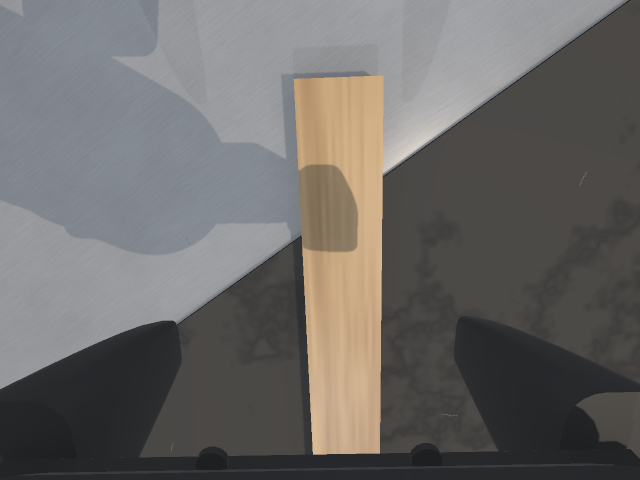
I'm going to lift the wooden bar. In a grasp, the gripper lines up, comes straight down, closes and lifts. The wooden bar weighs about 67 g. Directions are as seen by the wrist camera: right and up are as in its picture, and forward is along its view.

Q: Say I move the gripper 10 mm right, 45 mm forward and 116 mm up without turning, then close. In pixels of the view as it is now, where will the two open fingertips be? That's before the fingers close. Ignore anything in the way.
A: (242, 42) and (440, 41)

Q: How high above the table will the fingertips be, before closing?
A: 9 mm

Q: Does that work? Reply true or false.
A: false

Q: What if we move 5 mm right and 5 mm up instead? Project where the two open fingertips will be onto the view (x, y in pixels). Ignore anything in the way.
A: (195, 326) and (470, 322)

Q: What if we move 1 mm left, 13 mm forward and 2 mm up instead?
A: (192, 325) and (438, 322)

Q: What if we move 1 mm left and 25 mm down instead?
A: (177, 425) and (452, 420)

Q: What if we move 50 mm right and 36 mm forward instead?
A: (336, 318) and (545, 315)

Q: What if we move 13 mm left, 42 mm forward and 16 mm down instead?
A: (186, 353) and (387, 350)

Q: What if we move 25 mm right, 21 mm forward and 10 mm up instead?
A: (268, 300) and (501, 296)
